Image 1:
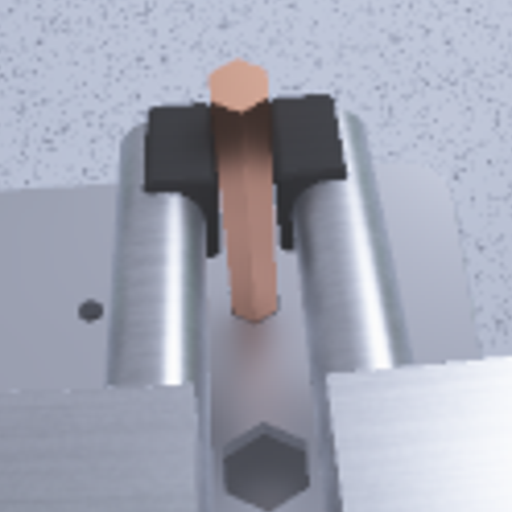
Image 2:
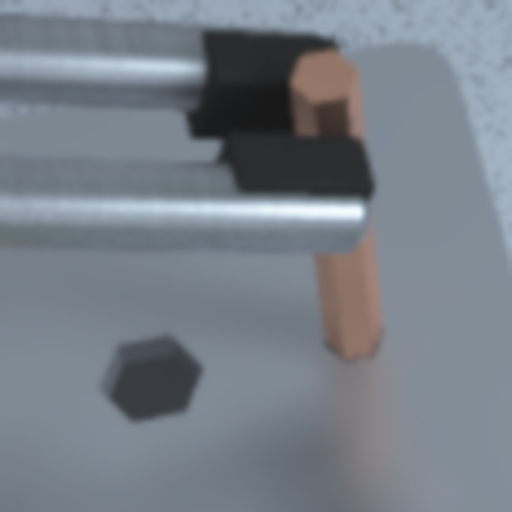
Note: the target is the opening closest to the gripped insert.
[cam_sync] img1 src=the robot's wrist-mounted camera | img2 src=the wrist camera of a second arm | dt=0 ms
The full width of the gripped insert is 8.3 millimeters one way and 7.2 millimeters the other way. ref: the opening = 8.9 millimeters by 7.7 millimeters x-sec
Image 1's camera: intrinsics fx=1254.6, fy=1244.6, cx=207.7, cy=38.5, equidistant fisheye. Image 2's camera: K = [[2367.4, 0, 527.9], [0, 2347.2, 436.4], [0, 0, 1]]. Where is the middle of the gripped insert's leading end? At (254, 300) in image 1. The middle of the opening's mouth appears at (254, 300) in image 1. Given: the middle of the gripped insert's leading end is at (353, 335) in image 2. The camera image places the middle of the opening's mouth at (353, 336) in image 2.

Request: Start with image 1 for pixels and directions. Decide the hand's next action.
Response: It's lined up and straight, so guide it straight in.
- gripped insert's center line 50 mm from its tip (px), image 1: (242, 131)
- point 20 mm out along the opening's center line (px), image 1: (250, 242)
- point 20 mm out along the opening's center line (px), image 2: (344, 259)
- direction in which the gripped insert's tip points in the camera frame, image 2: [-0.01, 0.48, 0.88]
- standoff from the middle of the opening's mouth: 0.2 mm
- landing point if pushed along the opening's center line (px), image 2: (353, 336)
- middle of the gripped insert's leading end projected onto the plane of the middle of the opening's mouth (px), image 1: (254, 300)
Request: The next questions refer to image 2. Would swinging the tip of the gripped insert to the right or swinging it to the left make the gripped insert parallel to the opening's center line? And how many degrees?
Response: 0°
